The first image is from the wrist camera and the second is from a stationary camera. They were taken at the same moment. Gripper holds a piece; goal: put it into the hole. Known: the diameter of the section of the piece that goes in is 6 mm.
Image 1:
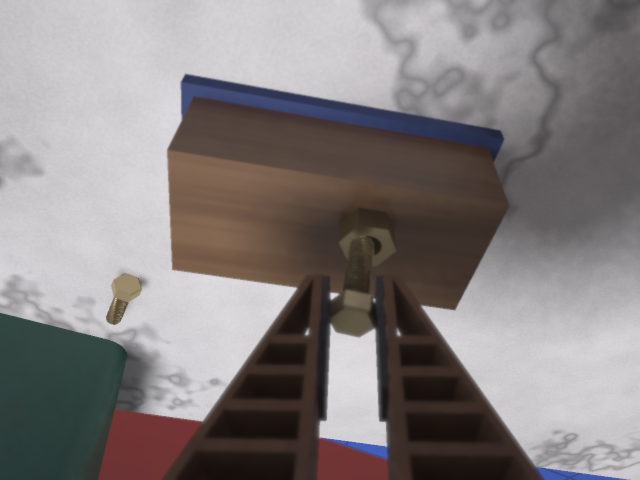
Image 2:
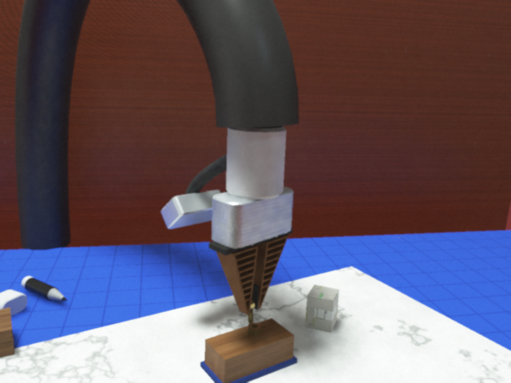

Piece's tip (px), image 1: (362, 244)
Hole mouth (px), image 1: (367, 246)
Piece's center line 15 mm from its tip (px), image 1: (356, 291)
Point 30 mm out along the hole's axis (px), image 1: (370, 345)
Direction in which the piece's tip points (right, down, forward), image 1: [0.13, -0.67, 0.73]
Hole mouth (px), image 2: (254, 326)
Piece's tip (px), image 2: (250, 321)
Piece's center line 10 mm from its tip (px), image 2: (250, 313)
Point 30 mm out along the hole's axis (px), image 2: (255, 300)
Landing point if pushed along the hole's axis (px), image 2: (250, 325)
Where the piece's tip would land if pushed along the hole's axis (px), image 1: (361, 234)
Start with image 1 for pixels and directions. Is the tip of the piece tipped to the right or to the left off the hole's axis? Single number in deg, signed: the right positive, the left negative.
6
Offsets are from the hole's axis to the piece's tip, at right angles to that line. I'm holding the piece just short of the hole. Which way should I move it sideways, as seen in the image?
Right.
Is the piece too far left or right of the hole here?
left
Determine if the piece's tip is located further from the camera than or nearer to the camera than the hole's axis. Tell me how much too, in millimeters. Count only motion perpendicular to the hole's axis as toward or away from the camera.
4.2 mm nearer
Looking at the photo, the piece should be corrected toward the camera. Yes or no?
No
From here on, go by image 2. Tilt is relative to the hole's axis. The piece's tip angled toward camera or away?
away
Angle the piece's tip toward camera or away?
toward
